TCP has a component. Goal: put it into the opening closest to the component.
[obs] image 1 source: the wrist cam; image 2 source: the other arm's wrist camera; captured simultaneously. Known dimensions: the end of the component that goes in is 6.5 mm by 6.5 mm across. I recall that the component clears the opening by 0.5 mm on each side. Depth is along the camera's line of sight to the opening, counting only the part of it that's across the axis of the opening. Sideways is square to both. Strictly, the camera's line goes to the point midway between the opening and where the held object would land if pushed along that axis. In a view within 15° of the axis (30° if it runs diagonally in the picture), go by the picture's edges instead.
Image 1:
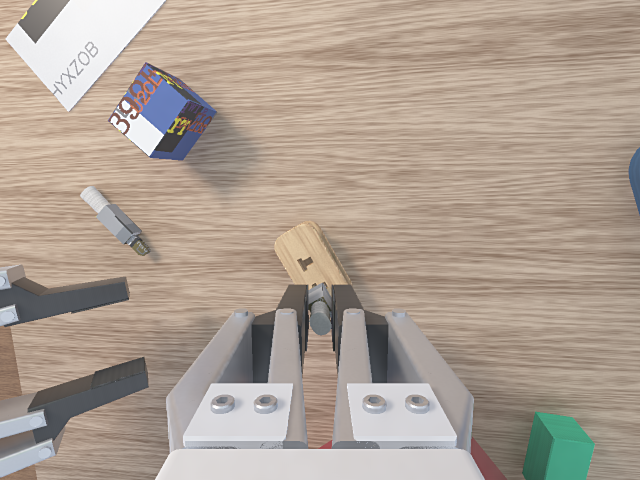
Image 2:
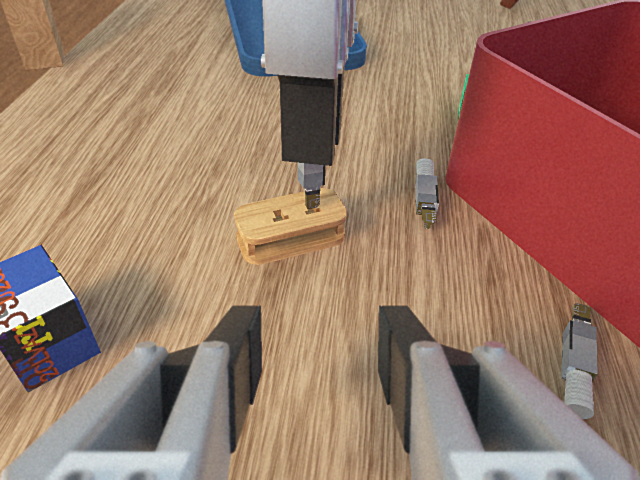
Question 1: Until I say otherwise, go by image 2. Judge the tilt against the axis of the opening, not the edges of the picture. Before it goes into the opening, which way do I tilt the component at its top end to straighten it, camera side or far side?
Camera side
